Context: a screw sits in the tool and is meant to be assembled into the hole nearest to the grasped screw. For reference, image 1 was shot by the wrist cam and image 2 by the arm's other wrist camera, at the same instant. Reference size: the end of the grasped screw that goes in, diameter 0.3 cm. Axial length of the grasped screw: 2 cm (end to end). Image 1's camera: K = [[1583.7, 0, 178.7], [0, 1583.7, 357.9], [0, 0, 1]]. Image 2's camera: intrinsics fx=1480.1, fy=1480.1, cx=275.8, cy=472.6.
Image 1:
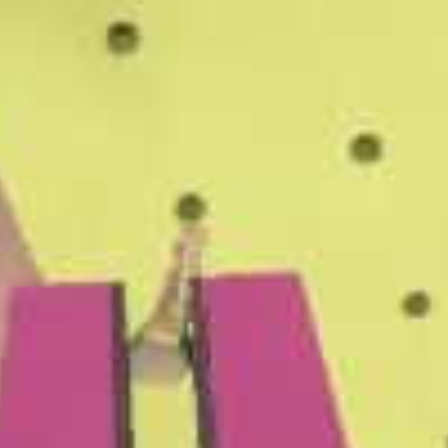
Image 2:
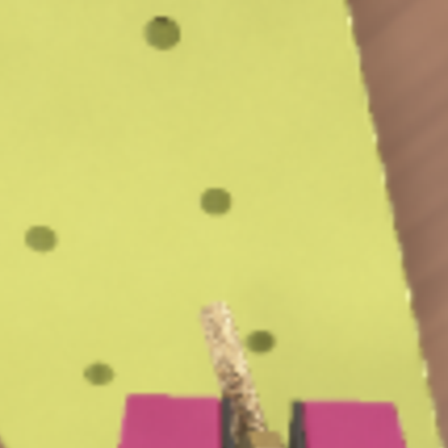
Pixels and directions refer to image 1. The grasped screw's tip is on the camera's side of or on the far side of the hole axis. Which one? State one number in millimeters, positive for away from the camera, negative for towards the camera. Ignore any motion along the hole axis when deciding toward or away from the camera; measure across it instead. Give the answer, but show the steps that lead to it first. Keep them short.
Image 1: leading end at (195, 236), hole at (190, 208)
Image 2: leading end at (214, 313), hole at (215, 202)
Let g be the gap along the axis, d the offset away from image 1's camera, and s the offset to the right in image 1
s ≈ 0.2 mm
In image 1 it looks 2.5 mm out along the axis: 0.47 g + 0.88 d = 2.5
In image 2 it looks 10.0 mm out along the axis: 0.58 g - 0.81 d = 10.0
Solving: g = 12.1 mm, d = -3.6 mm
So: -3.6

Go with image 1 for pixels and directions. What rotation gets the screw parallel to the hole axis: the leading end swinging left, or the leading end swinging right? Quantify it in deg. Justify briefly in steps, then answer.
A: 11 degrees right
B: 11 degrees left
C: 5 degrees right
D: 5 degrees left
Leading end at (195, 236)
20 mm back along its center line: (158, 360)
If it were straight, that would be at (207, 361)
The difference has a component of 49.1 px left
At about 13.02 px/mm, that's 49.1 / 13.02 = 3.8 mm
Its rear end leans asin(3.8 / 20) = 11° that way, so its leading end points right
So: B
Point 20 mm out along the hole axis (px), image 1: (201, 318)
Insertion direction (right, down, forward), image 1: [-0.04, -0.54, 0.84]
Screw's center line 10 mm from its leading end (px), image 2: (237, 387)
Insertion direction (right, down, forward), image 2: [-0.03, -0.72, 0.69]
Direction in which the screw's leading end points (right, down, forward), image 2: [-0.22, -0.72, 0.66]
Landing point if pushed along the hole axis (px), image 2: (213, 232)
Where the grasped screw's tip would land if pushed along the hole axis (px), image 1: (189, 174)
